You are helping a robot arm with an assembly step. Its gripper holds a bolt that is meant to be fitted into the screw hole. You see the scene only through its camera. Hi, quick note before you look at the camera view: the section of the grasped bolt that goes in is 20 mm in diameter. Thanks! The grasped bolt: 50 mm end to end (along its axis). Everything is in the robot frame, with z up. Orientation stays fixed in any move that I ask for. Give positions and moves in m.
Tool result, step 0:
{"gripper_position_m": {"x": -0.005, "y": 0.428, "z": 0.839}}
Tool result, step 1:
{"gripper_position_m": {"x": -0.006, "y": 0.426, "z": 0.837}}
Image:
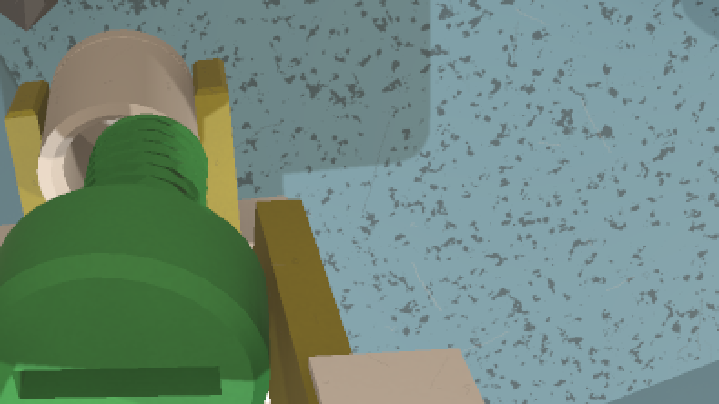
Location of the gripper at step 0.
{"x": -0.005, "y": 0.428, "z": 0.839}
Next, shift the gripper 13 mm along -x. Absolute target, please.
{"x": -0.019, "y": 0.426, "z": 0.837}
